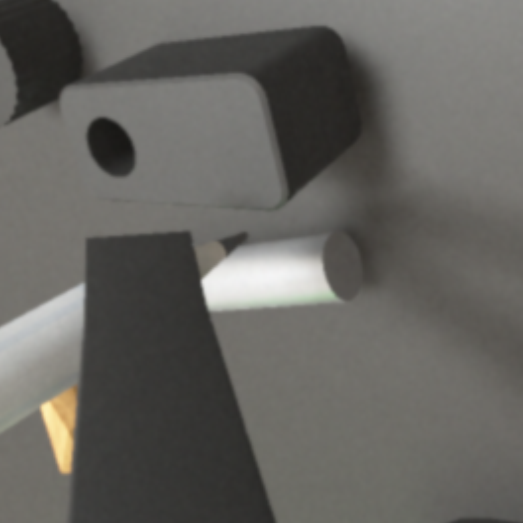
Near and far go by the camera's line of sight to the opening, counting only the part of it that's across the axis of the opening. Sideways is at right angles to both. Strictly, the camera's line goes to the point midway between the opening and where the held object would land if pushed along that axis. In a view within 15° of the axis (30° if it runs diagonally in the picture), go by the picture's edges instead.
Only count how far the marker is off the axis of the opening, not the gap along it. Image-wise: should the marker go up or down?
Up
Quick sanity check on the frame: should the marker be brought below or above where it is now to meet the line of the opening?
Above
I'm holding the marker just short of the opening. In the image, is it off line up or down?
down
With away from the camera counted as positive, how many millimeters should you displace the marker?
23 mm
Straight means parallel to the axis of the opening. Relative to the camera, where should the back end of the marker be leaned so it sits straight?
Toward the camera
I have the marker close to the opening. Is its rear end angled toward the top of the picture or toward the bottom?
Top
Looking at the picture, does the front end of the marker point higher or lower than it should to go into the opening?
lower
